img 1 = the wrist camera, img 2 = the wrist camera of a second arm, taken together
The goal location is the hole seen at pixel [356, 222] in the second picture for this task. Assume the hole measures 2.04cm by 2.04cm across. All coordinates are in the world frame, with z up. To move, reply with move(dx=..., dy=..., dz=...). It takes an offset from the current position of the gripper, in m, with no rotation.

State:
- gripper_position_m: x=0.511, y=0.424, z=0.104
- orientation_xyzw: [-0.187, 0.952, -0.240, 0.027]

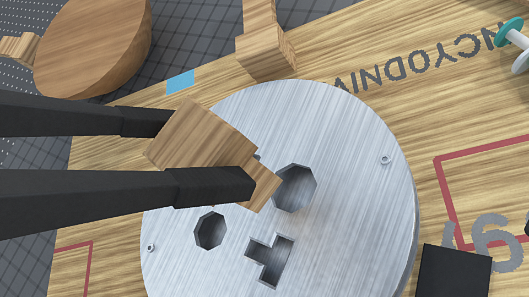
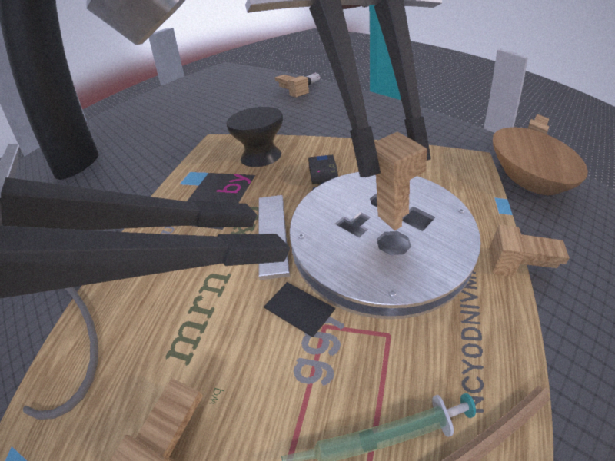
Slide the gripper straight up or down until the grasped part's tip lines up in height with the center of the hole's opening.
move(dx=0.000, dy=0.000, dz=-0.012)
